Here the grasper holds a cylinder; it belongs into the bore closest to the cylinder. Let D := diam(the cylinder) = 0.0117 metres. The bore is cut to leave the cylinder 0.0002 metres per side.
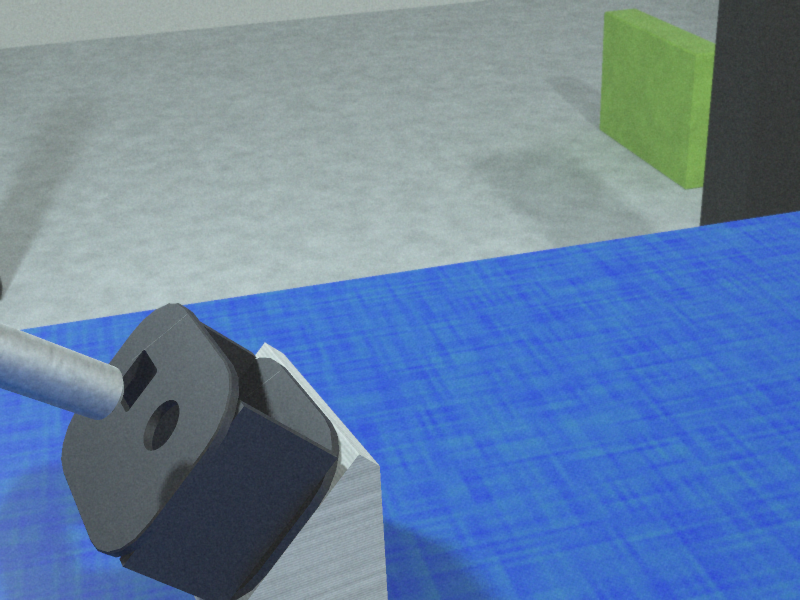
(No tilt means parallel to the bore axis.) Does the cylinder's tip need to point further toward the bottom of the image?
Yes
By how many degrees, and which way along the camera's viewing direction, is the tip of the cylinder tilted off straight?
8° away from the camera
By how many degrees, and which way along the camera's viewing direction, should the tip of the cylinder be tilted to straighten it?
8° toward the camera
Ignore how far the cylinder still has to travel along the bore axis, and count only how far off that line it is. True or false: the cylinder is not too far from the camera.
True
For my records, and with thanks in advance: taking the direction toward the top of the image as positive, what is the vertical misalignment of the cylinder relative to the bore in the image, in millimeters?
+0.8 mm
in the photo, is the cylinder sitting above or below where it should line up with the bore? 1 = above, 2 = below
1
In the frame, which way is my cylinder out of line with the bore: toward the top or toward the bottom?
top
